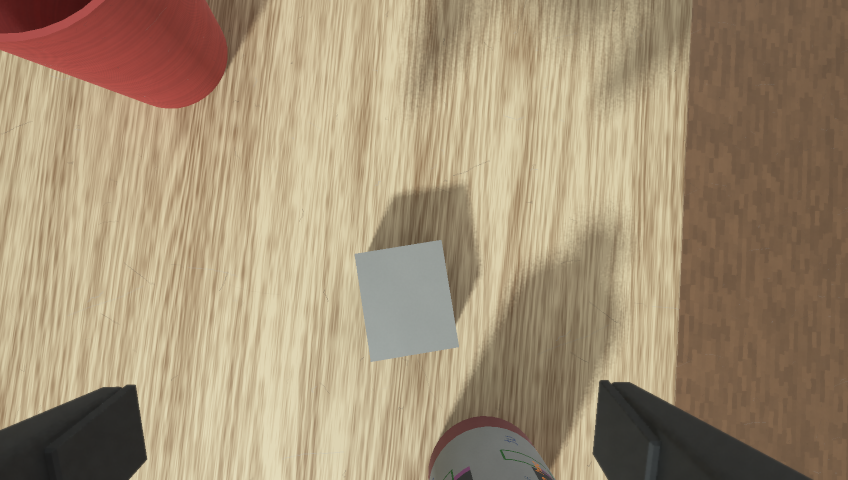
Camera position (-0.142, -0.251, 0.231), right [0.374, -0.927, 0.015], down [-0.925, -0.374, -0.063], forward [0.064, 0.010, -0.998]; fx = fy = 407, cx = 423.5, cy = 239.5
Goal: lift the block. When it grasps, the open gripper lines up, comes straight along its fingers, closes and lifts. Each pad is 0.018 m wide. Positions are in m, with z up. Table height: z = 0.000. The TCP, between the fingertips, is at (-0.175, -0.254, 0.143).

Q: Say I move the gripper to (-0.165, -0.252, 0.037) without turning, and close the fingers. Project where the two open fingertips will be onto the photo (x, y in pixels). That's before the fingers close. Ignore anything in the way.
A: (301, 313) and (502, 311)

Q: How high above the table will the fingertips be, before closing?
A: 0.037 m

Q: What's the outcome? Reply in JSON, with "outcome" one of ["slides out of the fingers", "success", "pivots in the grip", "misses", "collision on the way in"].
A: {"outcome": "success"}
